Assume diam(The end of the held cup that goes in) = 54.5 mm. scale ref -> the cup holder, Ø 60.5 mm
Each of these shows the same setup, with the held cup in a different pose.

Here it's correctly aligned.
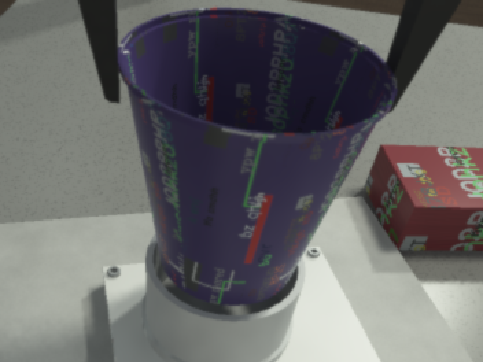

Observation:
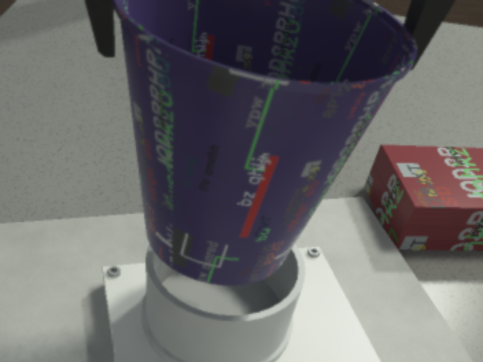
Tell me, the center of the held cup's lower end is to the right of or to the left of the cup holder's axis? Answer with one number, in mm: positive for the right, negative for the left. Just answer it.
-4.9
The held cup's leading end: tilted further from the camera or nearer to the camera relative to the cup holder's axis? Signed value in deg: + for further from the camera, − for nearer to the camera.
-1
